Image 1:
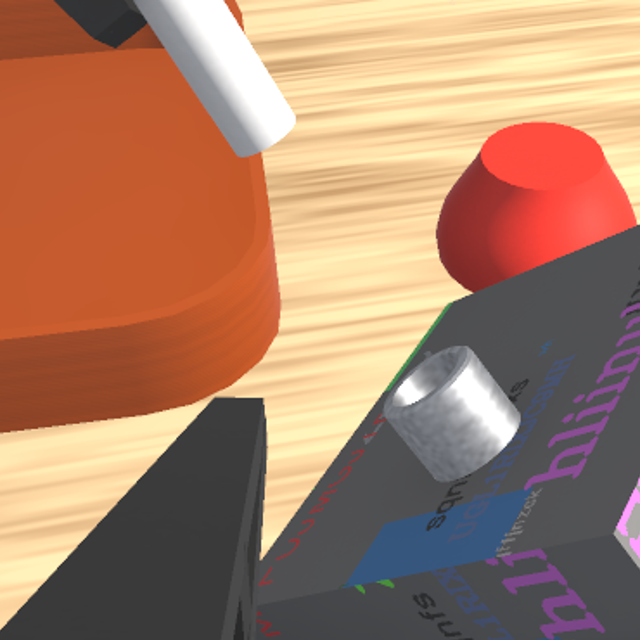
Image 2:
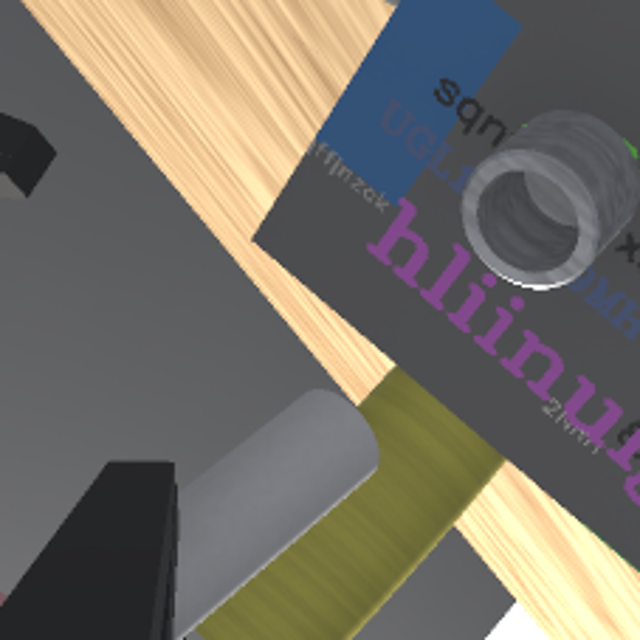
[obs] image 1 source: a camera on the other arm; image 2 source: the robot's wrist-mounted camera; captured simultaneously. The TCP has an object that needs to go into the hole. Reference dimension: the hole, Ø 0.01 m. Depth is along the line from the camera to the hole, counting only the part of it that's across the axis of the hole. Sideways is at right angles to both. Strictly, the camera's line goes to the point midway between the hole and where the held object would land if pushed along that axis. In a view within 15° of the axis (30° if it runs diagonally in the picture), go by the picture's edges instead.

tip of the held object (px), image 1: x=265, y=135
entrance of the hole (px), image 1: x=425, y=379
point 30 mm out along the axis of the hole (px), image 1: x=270, y=182
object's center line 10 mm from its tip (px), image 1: x=215, y=58
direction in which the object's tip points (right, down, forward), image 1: [0.45, 0.70, 0.56]
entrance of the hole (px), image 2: x=527, y=222
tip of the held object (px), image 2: x=338, y=434
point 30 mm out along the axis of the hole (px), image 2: x=371, y=373
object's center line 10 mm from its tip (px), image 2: x=248, y=508
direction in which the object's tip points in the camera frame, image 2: [0.61, -0.51, 0.60]
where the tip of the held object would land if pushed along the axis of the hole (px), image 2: x=521, y=251
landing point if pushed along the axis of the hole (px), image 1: x=445, y=367

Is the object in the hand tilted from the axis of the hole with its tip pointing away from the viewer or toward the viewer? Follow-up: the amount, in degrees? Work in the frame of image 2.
13° toward

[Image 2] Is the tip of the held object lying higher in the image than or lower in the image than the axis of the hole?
lower

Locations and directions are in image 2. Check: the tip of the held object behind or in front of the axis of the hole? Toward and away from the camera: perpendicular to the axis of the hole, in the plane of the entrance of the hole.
behind

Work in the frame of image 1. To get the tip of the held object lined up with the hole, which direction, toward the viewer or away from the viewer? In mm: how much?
1.2 mm away

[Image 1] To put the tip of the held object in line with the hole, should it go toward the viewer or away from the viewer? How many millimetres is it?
1.2 mm away
